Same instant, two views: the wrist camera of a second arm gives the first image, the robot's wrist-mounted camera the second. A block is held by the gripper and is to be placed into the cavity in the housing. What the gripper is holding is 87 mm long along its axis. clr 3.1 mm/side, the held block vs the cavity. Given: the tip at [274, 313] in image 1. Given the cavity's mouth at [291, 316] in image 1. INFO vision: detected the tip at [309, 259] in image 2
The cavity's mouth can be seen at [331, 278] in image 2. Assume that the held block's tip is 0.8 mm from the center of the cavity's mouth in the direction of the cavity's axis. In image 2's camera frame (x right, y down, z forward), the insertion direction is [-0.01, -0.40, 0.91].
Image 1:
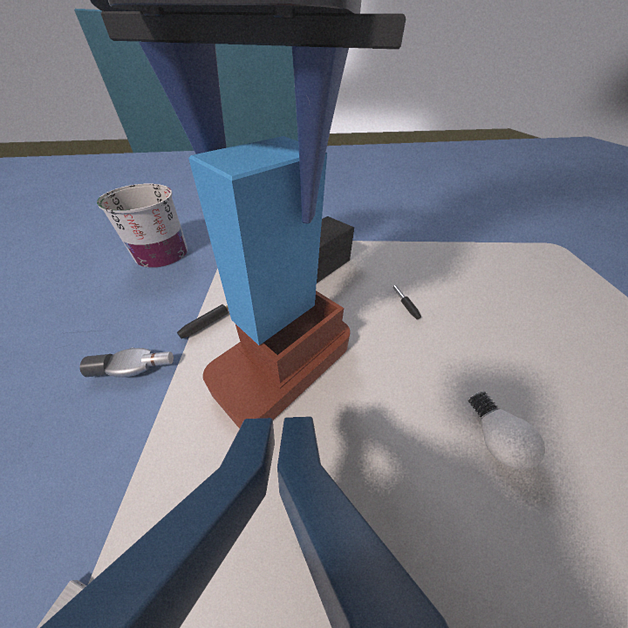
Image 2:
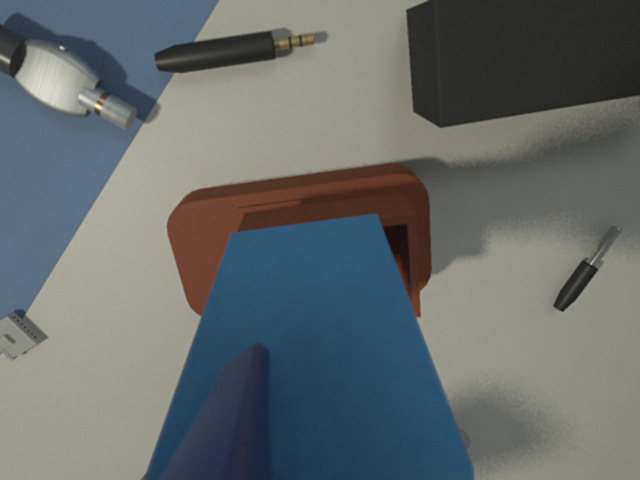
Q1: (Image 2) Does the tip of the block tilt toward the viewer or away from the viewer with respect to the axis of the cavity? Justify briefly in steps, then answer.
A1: Tip at [309, 259]
50 mm back along its center line: [311, 369]
If it were straight, that would be at [309, 360]
The difference has a component of 8.8 px away from the viewer
At about 3.8 px/mm, that's 8.8 / 3.8 = 2.3 mm
Its tail end leans asin(2.3 / 50) = 3° that way, so its tip points toward the viewer
Answer: toward

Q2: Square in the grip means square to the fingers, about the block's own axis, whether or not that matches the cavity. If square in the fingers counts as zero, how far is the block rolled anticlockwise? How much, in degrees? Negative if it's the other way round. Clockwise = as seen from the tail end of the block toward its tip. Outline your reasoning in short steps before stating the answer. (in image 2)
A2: Across its tip, its midline runs from [242, 267] to [376, 250]
Square in the fingers, that would run from [257, 293] to [365, 221]
So it's rolled about 29° clockwise
Answer: -29

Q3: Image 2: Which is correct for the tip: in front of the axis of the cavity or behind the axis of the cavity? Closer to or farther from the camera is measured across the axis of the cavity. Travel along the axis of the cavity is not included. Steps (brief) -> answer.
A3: Image 2: tip at [309, 259], cavity at [331, 278]
Image 1: tip at [274, 313], cavity at [291, 316]
Let g be the gap along the axis, d the offset away from image 2's camera, and s the offset to the right in image 2
s ≈ -6.9 mm
In image 2 it looks -6.9 mm out along the axis: 0.47 g + 0.88 d + 0.04 s = -6.9
In image 1 it looks 2.1 mm out along the axis: 0.69 g - 0.58 d + 0.42 s = 2.1
Solving: g = 0.6 mm, d = -7.9 mm
Answer: in front
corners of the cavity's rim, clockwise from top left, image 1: [242, 324], [302, 285], [337, 308], [277, 355]
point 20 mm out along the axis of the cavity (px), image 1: [290, 291]
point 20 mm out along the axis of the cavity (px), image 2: [335, 312]
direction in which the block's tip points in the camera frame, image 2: [-0.02, -0.45, 0.89]
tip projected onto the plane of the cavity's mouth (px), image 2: [309, 258]
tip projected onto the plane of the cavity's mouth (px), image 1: [274, 314]

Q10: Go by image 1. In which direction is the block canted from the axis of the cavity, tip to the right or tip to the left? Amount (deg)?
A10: 2° left

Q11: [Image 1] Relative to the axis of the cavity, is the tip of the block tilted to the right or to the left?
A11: left
